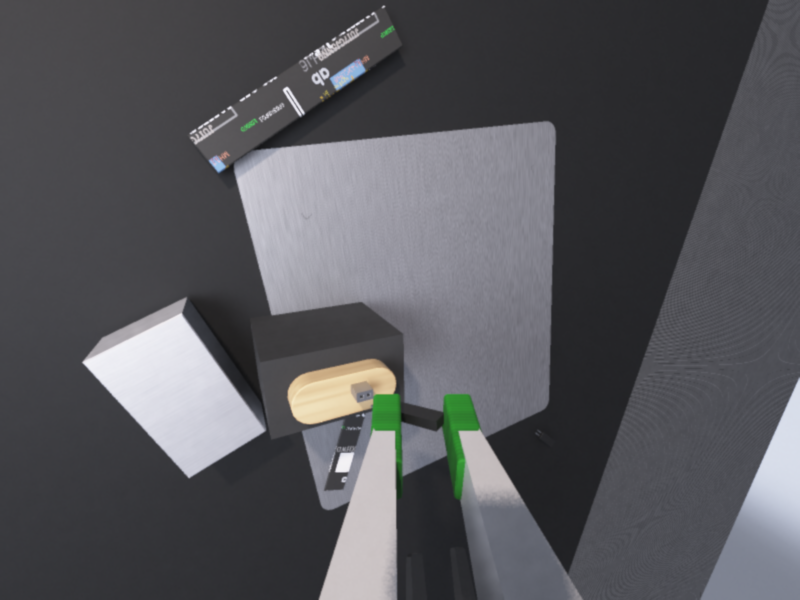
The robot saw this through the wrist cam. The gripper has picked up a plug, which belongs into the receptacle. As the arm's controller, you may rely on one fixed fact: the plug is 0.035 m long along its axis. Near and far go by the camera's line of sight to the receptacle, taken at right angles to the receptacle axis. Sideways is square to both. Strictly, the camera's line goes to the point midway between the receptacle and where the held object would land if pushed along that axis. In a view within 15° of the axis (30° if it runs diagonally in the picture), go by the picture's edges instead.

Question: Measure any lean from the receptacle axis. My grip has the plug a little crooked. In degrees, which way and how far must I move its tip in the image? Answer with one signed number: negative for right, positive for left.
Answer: -30°
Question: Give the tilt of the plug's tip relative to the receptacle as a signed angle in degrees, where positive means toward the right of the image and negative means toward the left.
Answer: -30°
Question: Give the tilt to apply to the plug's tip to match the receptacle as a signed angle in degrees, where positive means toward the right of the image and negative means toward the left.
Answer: +30°
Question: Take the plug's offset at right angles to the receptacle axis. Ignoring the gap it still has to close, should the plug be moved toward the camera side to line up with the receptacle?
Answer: No
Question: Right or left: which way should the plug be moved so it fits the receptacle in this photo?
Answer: left
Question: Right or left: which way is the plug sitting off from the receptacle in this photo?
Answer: right
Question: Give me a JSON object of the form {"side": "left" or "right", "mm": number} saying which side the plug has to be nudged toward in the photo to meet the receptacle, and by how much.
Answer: {"side": "left", "mm": 1.0}
